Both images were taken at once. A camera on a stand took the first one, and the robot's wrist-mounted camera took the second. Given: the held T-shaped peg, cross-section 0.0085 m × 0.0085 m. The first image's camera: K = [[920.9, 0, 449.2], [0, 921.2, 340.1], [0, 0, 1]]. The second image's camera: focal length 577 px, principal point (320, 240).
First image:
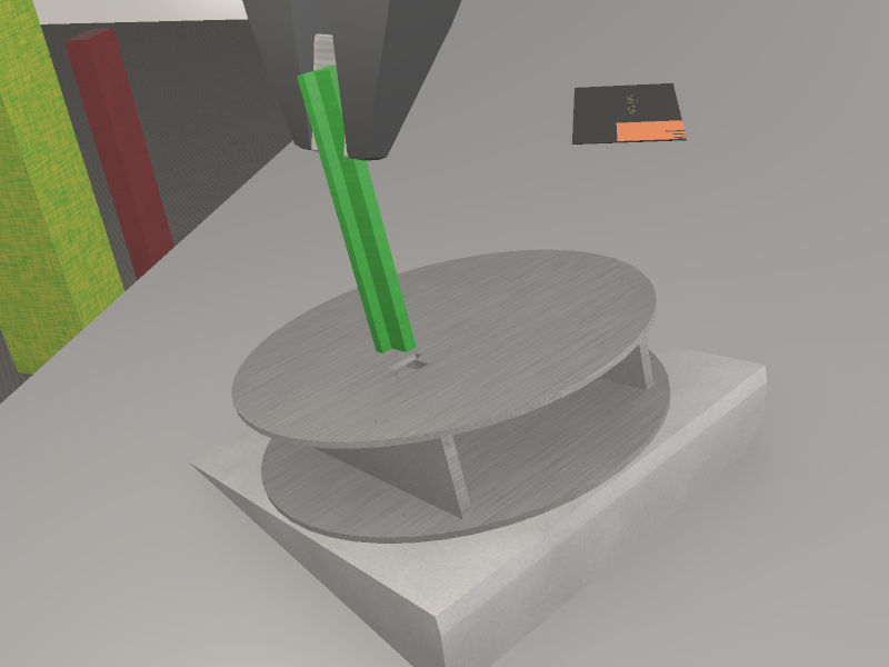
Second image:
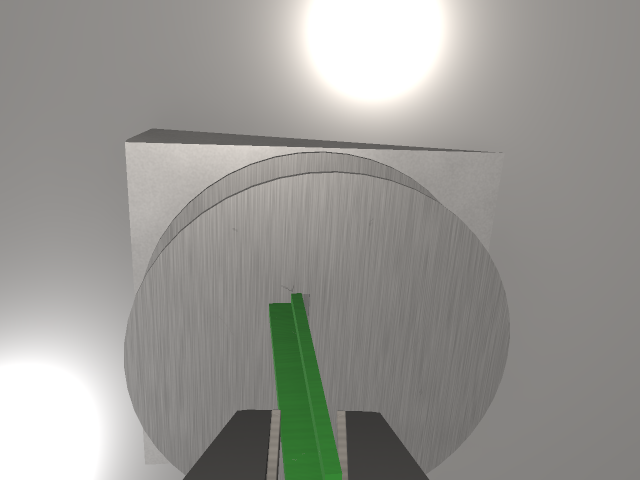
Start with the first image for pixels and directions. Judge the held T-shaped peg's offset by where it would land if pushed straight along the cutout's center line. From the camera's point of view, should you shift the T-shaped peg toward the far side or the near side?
The far side
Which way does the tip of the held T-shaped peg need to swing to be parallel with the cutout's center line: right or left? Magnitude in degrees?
0.0°
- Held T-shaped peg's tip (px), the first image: (400, 346)
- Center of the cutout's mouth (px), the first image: (411, 363)
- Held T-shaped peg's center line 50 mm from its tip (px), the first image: (343, 139)
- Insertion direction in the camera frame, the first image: [0.23, 0.90, 0.38]
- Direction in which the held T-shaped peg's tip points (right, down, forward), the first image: [0.23, 0.90, 0.38]
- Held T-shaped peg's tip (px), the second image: (285, 308)
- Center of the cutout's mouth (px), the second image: (293, 308)
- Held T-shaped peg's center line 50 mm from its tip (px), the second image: (304, 433)
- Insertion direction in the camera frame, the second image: [-0.13, -0.35, 0.93]
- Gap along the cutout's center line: 6.7 mm
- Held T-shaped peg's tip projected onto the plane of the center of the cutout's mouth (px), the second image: (283, 296)
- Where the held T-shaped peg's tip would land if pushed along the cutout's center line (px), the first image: (407, 372)
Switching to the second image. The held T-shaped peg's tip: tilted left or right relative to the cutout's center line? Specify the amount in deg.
0.0°
